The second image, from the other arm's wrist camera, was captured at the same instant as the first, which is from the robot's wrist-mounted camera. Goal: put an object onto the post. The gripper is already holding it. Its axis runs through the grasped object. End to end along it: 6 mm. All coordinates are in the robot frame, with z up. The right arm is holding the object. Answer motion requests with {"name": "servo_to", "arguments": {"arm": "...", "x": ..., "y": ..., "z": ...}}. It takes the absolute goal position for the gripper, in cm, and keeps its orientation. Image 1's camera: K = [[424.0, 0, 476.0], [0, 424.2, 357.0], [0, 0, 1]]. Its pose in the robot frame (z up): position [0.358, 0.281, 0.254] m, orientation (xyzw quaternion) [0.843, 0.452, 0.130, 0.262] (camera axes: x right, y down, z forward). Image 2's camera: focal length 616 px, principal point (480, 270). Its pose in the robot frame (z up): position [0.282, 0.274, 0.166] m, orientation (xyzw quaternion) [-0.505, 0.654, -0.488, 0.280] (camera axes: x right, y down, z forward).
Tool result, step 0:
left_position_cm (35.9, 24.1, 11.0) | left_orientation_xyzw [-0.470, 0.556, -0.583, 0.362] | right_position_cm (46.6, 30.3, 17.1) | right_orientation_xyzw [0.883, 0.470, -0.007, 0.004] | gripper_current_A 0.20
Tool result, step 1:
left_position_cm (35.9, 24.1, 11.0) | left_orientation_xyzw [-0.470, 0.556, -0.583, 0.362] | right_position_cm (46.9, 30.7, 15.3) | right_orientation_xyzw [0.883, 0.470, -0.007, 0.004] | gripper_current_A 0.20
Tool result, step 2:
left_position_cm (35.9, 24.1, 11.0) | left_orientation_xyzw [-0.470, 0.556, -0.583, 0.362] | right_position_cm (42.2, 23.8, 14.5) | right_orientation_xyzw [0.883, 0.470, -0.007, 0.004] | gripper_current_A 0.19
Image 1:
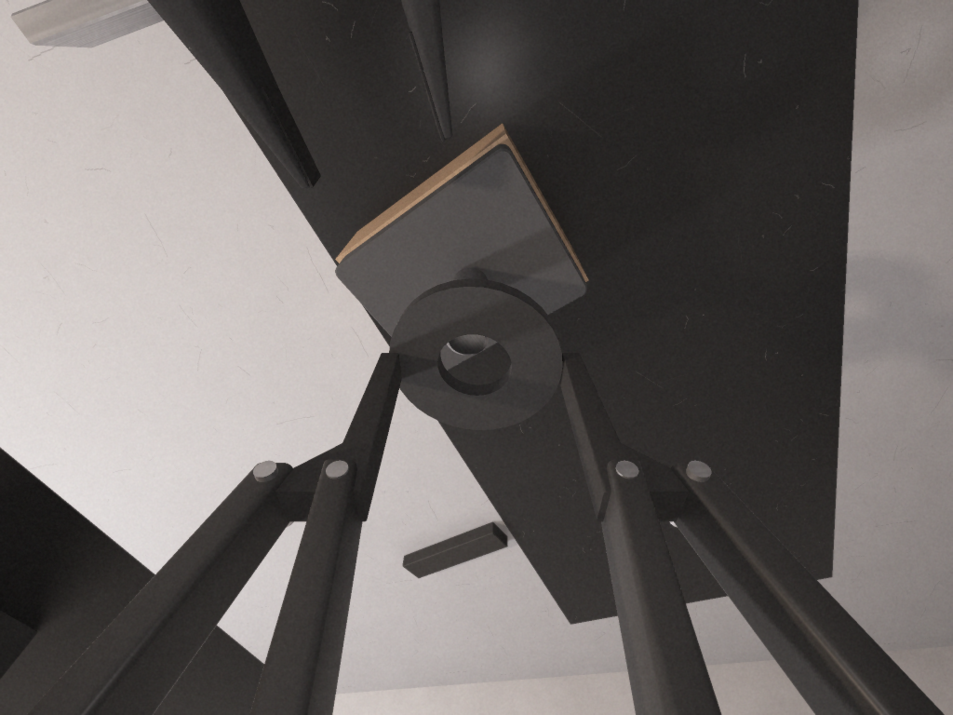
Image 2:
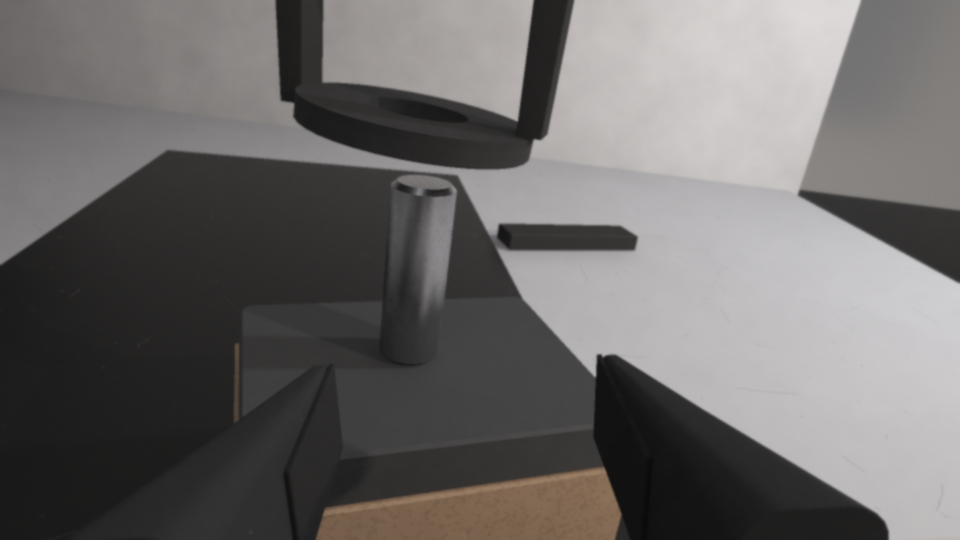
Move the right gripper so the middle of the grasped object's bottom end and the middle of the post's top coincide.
{"name": "servo_to", "arguments": {"arm": "right", "x": 42.0, "y": 23.5, "z": 13.4}}
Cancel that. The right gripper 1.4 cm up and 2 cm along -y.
{"name": "servo_to", "arguments": {"arm": "right", "x": 42.2, "y": 21.8, "z": 15.9}}
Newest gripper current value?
0.19 A
